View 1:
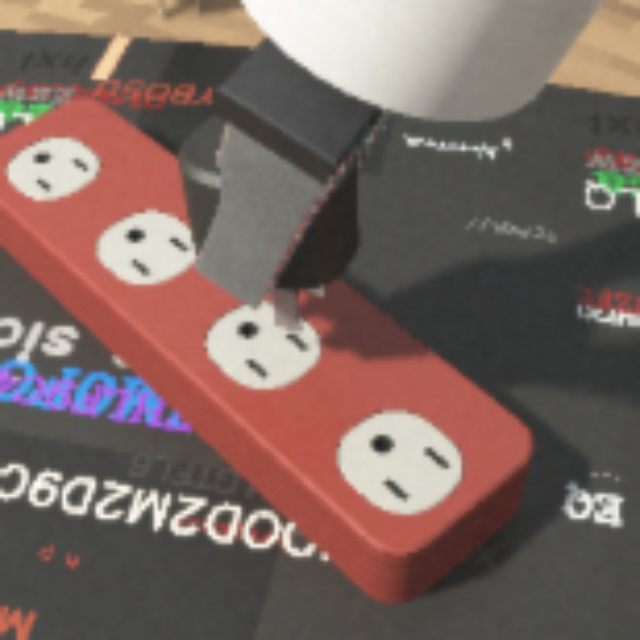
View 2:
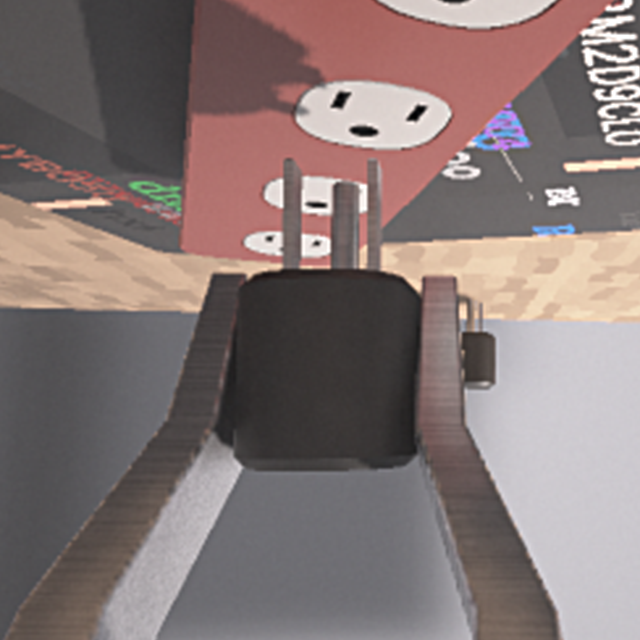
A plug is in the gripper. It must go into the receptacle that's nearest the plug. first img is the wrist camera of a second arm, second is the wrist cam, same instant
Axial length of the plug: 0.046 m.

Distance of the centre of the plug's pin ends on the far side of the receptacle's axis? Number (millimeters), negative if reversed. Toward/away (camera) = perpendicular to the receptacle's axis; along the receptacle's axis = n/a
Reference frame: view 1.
2.4

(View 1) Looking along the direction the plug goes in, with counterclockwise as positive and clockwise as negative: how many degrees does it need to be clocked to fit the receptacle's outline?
-21°

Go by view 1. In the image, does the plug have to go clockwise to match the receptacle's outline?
Yes.
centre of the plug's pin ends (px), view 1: (282, 303)
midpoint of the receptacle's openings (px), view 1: (263, 343)
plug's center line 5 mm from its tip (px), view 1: (280, 288)
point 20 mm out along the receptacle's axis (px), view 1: (260, 283)
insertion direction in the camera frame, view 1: [0.07, 0.63, 0.78]
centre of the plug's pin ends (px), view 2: (339, 173)
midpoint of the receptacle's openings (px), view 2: (371, 118)
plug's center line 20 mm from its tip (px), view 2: (338, 295)
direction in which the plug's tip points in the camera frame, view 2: [-0.01, -0.99, 0.13]
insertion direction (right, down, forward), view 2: [0.01, -0.99, 0.16]
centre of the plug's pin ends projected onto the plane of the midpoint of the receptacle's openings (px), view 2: (342, 110)
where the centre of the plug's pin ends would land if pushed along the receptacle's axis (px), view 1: (283, 335)

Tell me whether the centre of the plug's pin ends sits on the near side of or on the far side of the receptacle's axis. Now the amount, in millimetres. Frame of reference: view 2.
2.2 mm to the near side
